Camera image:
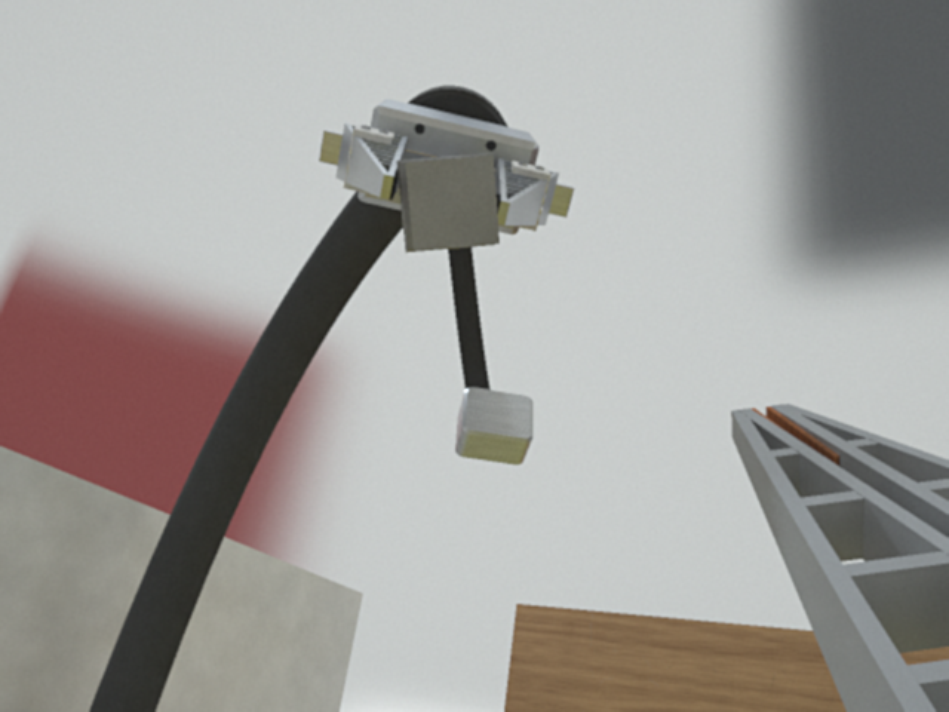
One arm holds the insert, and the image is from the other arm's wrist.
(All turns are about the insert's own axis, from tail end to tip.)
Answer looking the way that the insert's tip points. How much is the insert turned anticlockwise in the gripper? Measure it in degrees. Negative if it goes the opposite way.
-17
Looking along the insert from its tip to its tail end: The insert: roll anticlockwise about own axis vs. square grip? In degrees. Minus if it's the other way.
+17
